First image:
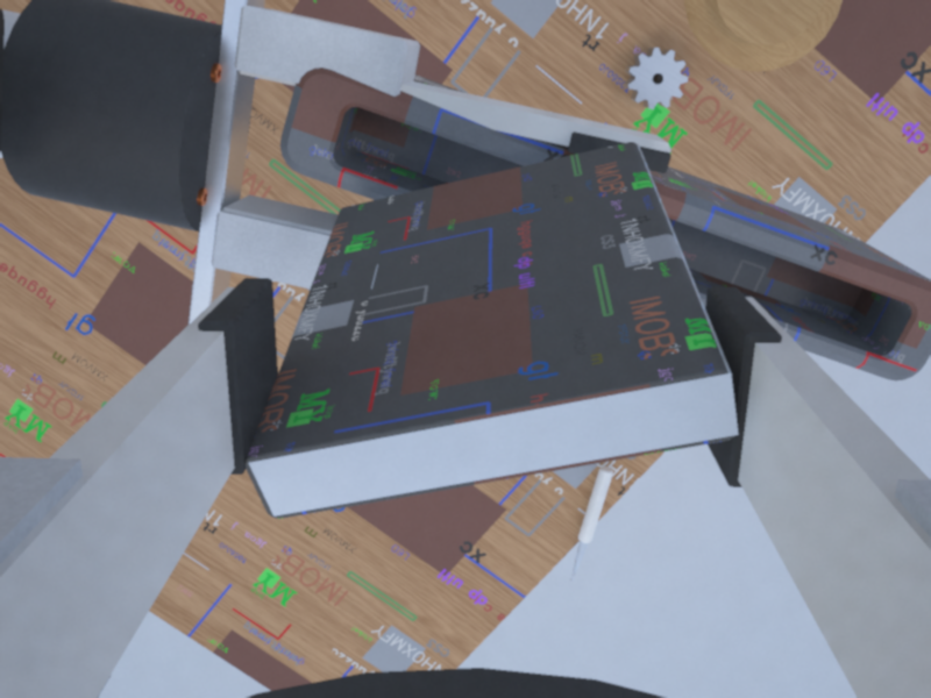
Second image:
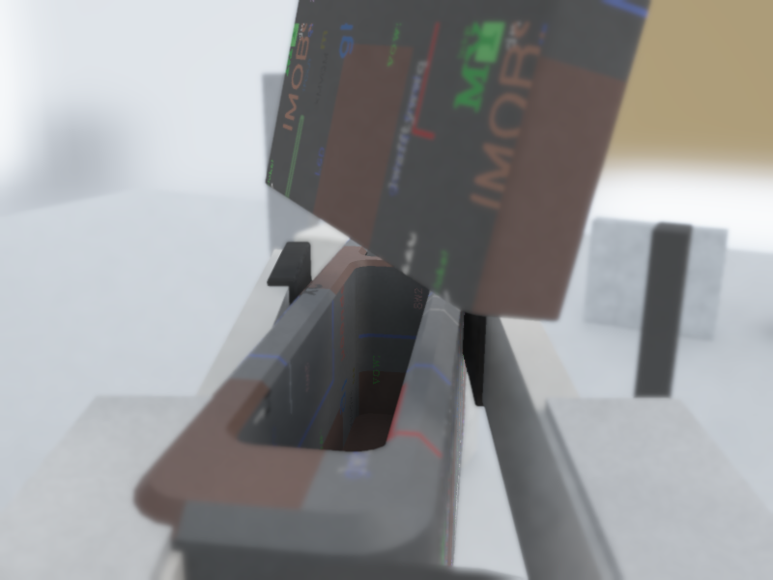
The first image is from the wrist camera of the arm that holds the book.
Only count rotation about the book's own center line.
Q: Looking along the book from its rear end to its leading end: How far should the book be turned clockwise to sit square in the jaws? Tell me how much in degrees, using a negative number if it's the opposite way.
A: 14.4

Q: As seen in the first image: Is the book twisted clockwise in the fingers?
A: No
